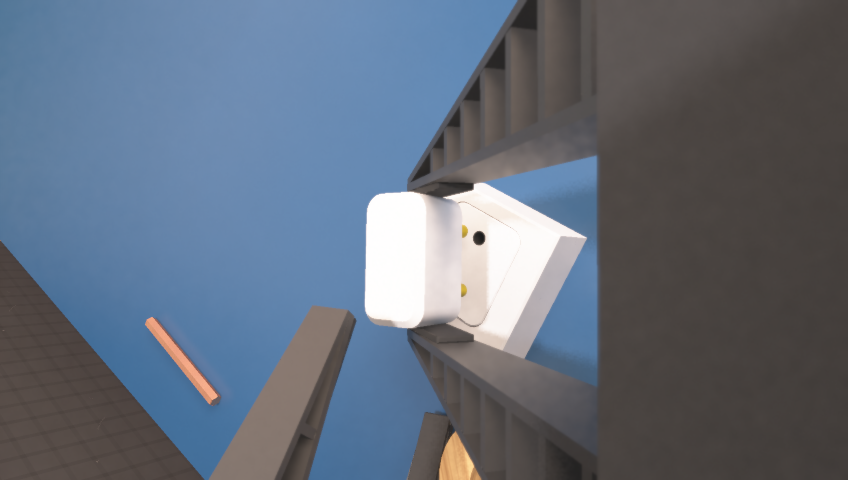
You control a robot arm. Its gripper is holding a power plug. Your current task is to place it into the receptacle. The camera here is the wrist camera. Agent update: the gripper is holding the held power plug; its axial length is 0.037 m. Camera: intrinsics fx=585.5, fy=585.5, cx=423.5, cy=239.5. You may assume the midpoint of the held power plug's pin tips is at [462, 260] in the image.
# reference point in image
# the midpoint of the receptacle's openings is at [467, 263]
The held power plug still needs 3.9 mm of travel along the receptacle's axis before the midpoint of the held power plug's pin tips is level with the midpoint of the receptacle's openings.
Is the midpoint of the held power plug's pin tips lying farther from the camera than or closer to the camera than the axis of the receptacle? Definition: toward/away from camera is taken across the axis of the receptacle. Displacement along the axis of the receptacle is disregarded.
Closer
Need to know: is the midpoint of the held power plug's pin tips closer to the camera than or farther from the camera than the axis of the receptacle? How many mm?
Closer, 0.7 mm
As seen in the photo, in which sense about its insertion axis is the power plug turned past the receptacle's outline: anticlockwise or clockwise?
anticlockwise
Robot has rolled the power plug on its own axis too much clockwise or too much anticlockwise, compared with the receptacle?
anticlockwise
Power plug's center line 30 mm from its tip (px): [406, 259]
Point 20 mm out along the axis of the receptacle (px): [432, 263]
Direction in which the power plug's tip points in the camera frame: [0.58, 0.04, 0.81]
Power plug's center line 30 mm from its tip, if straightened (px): [406, 260]
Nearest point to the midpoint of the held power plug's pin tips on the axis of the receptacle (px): [460, 263]
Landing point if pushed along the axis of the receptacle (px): [468, 260]
